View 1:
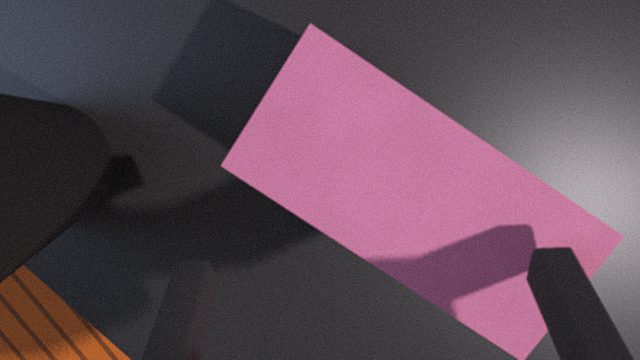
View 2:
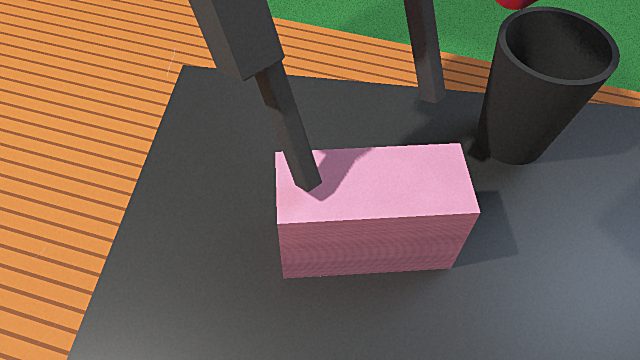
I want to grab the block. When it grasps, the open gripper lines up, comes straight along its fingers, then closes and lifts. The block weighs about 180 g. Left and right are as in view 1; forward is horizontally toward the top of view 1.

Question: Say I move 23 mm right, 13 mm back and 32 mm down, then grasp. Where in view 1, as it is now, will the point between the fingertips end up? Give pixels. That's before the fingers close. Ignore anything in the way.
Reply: (441, 276)

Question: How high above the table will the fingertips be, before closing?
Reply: 33 mm

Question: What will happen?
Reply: It slips out as the fingers close.

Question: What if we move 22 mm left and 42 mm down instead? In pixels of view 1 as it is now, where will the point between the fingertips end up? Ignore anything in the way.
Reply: (290, 222)

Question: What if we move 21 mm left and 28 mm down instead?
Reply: (290, 235)

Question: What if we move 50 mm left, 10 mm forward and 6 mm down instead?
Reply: (162, 222)

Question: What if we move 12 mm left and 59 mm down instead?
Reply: (325, 210)

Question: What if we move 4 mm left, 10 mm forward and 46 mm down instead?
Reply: (349, 188)

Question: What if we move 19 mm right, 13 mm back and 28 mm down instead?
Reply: (432, 281)
